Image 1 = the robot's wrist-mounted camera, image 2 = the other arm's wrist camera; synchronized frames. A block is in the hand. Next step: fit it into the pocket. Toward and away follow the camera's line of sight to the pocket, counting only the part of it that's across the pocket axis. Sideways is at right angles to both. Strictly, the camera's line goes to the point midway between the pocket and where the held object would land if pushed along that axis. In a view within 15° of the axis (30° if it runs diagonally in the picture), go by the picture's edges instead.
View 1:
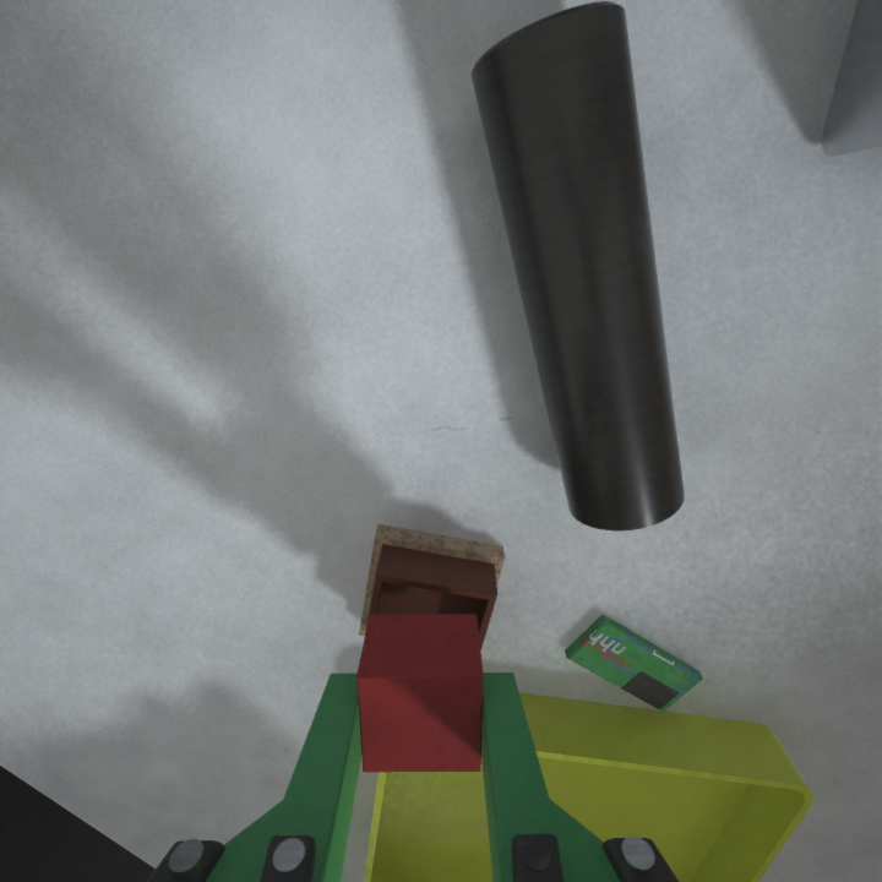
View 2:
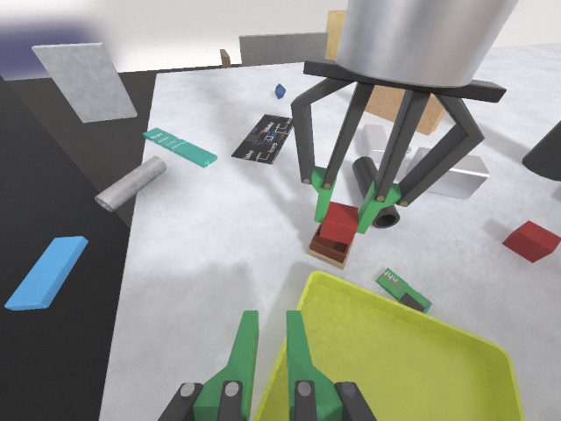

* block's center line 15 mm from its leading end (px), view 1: (421,705)
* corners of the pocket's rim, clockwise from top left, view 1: (381,581), (488,599), (466,677), (367,661)

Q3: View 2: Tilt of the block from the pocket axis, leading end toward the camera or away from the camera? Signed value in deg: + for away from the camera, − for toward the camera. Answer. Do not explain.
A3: -6

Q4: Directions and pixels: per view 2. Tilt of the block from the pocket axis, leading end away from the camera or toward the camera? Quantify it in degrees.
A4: toward, 6°
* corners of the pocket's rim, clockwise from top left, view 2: (324,219), (352,230), (344,253), (314,240)
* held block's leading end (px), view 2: (335,230)
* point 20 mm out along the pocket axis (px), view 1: (420,695)
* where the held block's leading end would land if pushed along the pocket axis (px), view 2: (333,235)
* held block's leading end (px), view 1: (423,657)
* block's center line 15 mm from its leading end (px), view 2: (340,218)
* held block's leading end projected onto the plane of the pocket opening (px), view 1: (425,632)
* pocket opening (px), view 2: (333,235)

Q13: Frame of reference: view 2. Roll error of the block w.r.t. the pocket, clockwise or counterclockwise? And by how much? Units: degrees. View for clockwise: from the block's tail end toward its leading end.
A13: counterclockwise, 11°
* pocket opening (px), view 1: (425,631)
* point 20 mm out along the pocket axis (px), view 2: (338,222)
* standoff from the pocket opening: 8.6 mm
